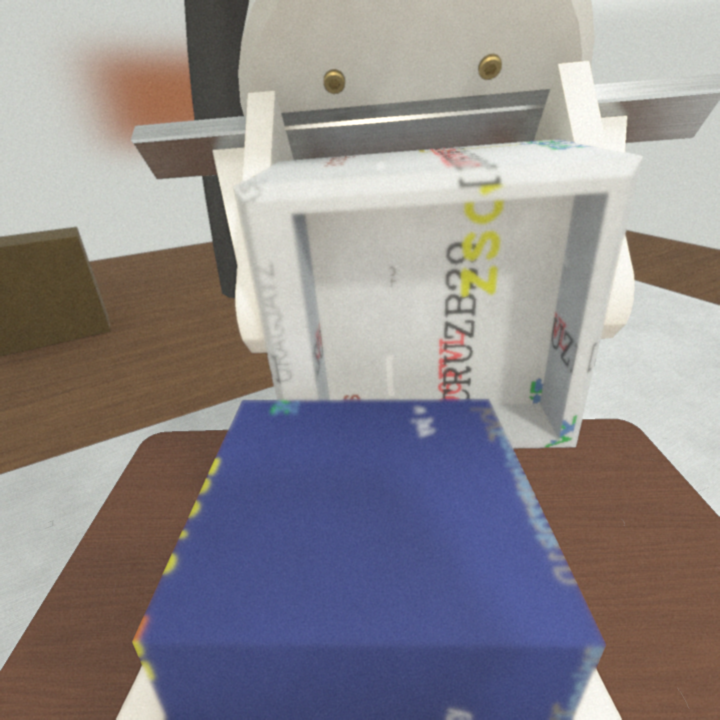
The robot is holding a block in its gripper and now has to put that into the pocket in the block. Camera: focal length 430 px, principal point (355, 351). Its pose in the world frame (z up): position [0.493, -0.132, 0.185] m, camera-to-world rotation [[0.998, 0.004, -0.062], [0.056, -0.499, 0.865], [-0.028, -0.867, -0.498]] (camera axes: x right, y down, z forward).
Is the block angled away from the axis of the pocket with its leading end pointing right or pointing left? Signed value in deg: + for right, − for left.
-3
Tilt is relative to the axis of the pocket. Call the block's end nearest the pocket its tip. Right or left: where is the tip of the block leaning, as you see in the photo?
left
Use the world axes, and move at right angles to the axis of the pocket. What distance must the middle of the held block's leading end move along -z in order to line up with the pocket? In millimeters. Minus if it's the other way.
-31.4
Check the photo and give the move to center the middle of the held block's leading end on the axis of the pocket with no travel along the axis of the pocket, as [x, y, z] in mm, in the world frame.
[13.4, 0.0, 31.4]
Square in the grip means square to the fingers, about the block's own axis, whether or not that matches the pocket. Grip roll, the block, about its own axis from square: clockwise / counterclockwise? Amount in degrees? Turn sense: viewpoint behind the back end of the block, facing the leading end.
0 deg
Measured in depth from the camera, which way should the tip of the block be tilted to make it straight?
Toward the camera
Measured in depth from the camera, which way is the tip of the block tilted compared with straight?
Away from the camera
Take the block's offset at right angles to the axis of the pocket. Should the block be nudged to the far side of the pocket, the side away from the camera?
No
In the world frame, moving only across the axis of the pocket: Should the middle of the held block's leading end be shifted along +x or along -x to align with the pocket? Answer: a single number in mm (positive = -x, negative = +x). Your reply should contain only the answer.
-13.4
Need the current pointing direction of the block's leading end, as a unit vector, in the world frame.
[-0.04, 1.00, -0.05]
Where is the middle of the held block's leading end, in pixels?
(365, 491)
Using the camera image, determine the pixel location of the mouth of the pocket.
(441, 341)
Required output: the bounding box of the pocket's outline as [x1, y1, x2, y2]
[290, 191, 609, 444]
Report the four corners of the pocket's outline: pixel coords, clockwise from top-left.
(290, 213), (609, 191), (558, 439), (325, 444)
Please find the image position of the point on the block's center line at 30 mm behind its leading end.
(366, 652)
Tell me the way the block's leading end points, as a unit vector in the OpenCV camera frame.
[0.02, -0.45, 0.89]
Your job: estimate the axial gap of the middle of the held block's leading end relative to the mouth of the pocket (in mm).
5.0 mm
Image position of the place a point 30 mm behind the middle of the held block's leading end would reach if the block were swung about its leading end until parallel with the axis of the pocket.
(357, 658)
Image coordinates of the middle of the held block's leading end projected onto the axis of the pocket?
(445, 355)
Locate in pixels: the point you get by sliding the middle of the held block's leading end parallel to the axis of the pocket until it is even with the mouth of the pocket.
(366, 472)
